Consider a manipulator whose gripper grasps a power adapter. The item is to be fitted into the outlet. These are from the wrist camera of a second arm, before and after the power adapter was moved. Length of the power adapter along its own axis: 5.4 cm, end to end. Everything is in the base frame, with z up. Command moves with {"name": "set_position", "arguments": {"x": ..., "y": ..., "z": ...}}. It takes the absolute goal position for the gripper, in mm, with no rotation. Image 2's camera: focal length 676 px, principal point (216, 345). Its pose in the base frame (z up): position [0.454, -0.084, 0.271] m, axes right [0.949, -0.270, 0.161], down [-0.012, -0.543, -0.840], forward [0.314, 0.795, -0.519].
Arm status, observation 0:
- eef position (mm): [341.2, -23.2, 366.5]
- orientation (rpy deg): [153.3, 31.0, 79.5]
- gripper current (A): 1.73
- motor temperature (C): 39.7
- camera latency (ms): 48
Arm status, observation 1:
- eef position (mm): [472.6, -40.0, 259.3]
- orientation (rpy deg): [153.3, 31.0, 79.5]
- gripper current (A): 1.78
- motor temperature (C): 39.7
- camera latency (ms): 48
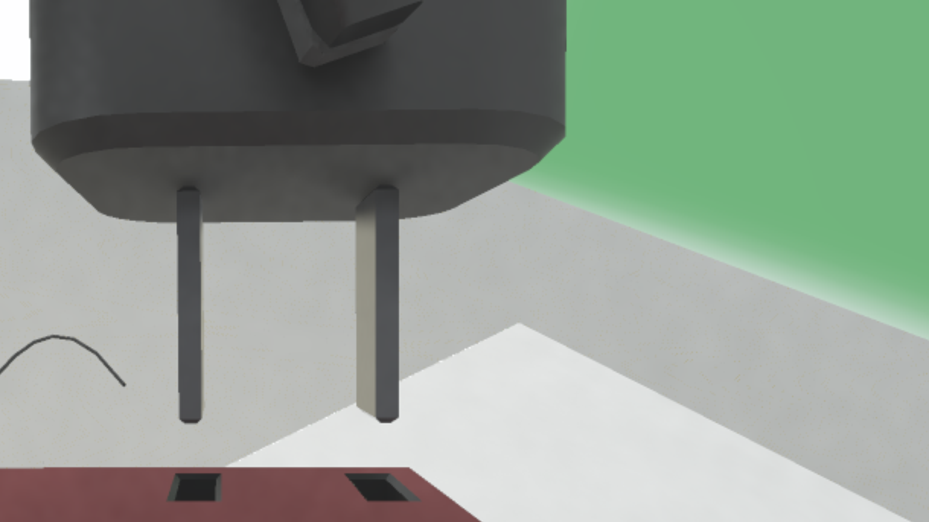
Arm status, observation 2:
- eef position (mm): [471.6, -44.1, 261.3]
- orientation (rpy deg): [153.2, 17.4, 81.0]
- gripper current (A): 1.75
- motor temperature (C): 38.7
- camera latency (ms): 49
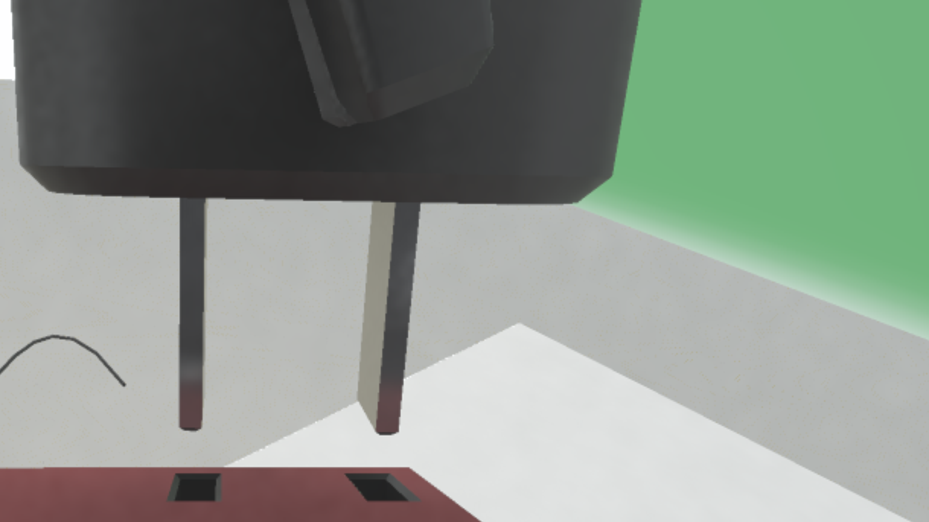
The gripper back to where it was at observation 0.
{"name": "set_position", "arguments": {"x": 341.2, "y": -23.2, "z": 366.5}}
